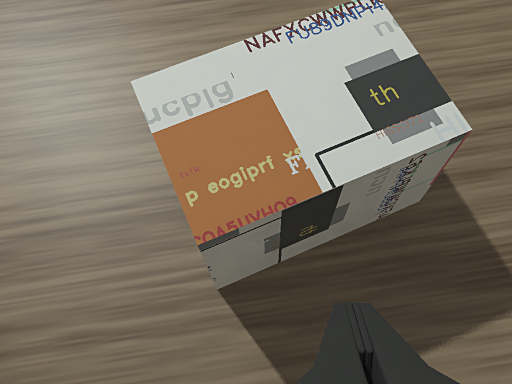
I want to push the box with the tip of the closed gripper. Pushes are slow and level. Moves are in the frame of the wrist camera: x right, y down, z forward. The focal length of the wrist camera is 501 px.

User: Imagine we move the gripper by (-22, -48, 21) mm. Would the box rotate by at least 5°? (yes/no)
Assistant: yes

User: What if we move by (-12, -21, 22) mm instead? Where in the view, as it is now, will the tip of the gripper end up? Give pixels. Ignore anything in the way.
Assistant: (299, 239)

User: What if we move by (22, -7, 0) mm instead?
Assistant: (430, 296)

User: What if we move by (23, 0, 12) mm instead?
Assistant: (420, 311)

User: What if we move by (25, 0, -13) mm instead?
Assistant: (459, 335)
